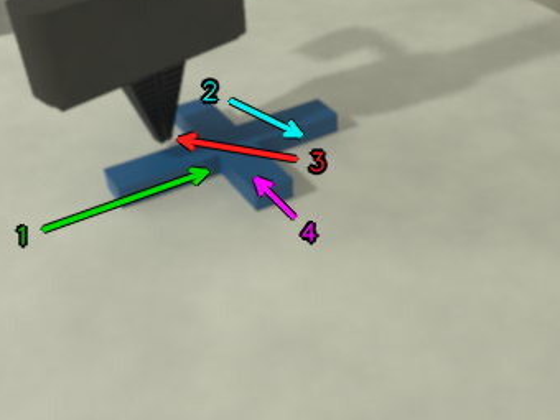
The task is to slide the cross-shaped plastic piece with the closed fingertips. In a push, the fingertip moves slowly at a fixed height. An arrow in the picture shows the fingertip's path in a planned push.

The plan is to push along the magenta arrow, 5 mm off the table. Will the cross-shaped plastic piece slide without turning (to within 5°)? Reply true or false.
true
